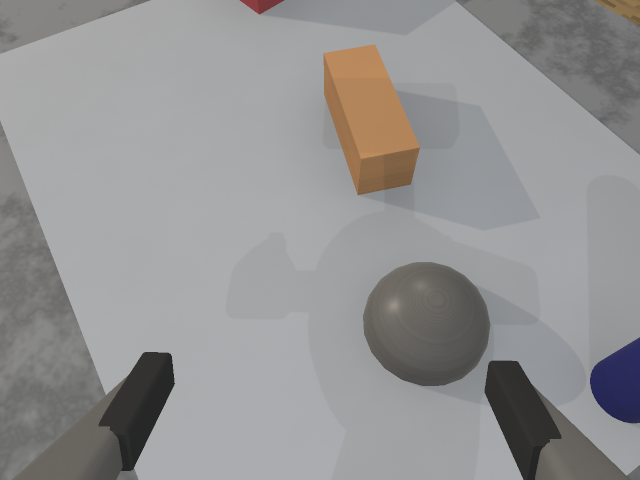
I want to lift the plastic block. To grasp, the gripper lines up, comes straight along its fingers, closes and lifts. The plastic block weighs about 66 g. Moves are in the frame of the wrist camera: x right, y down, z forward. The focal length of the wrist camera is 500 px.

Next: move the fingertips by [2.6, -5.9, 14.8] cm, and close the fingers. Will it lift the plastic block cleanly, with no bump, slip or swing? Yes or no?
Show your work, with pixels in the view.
Open fingertips: [303, 187] and [442, 189]
Their height above the table: 0.5 cm
Way in: clear.
The fingers overlap it by 0.3 cm from their tips.
They only catch its edge, so the first finger pushes it aside.
Answer: No

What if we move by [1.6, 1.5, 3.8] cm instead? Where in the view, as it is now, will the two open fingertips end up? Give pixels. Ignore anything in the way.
[259, 386] and [496, 392]

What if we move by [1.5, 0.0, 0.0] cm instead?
[237, 368] and [550, 376]

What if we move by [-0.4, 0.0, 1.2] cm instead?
[170, 357] and [454, 364]

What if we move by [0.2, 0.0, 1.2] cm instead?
[194, 357] and [478, 364]

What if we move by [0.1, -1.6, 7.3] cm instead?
[231, 279] and [425, 283]

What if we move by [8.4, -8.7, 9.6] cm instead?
[434, 110] and [608, 112]

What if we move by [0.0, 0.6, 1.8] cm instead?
[193, 374] and [463, 381]
